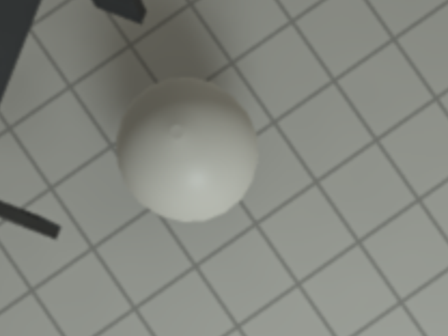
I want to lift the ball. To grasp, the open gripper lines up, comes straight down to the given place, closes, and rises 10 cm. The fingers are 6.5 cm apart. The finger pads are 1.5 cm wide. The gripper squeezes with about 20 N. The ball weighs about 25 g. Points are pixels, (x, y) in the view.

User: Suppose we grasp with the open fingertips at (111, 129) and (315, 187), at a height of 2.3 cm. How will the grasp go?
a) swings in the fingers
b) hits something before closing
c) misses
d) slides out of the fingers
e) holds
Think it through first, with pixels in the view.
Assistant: Way in: clear.
The fingers overlap it by 2.0 cm from their tips.
Width at the pads: 4.2 cm
Once gripped, the pads press on it about 10° from head-on.
Weight: about 25 g
Center of mass: (187, 151), 0.1 cm horizontally from the middle of where it's gripped
The pads can hold that.
Answer: e
